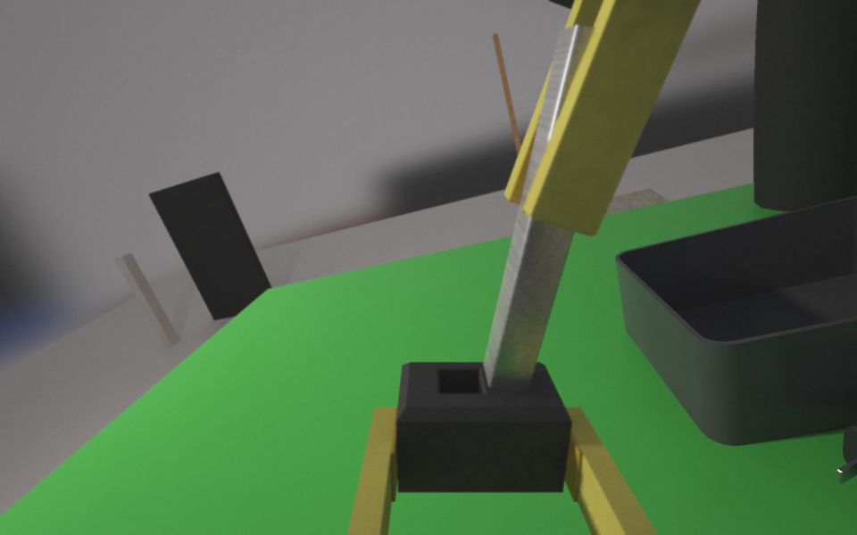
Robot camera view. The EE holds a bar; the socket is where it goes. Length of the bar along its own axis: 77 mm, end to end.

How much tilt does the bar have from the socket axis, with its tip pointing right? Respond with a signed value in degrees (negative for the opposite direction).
-8
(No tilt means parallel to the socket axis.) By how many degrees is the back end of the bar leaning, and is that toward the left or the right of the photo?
8°, toward the right.
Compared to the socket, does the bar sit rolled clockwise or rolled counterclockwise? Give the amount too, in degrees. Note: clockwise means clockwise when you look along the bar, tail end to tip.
counterclockwise, 2°
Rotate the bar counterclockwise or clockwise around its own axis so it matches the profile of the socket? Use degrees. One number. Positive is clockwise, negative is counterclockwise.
+2
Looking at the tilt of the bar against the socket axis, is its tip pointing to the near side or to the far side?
far side
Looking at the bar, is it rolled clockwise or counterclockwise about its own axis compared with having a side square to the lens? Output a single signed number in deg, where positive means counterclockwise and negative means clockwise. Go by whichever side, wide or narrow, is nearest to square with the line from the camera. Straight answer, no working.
+20
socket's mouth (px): (460, 379)
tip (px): (505, 376)
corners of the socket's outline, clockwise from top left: (438, 367), (479, 367), (484, 392), (439, 392)
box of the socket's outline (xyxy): [438, 367, 484, 392]
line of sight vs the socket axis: 56°
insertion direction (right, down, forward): [0.00, 0.95, 0.32]
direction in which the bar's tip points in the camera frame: [-0.14, 0.91, 0.40]
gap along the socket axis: 1 mm
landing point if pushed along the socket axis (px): (504, 380)
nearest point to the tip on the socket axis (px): (460, 375)
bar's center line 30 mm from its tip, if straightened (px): (512, 263)
